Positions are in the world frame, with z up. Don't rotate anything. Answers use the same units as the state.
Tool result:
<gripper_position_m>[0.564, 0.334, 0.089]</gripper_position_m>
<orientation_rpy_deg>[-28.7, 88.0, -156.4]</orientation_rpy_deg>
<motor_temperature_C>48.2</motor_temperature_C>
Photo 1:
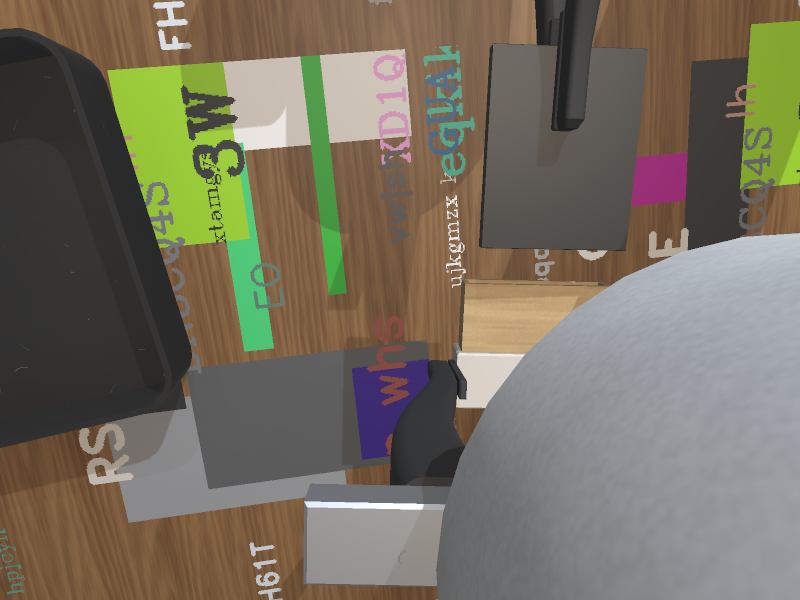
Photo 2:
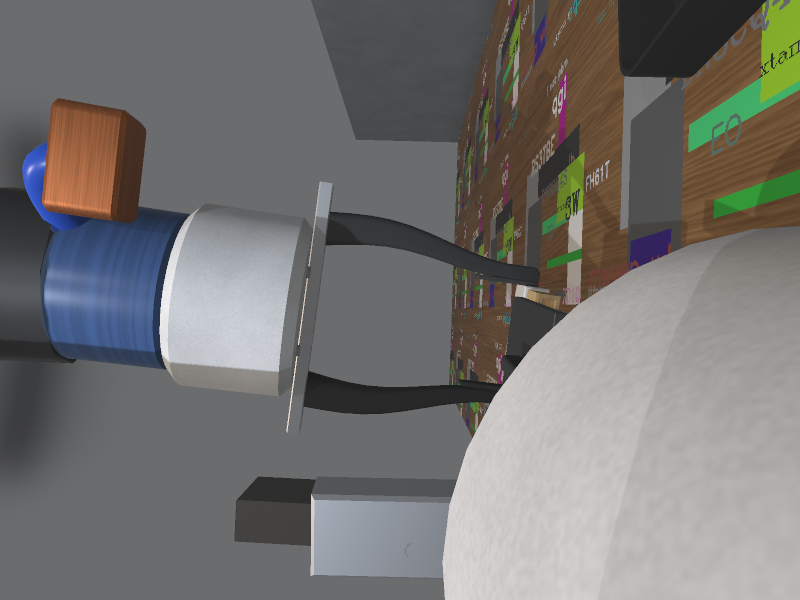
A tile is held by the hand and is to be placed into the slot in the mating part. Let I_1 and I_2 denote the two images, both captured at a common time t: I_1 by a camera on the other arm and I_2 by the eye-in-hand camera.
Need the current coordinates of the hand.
[0.564, 0.334, 0.089]
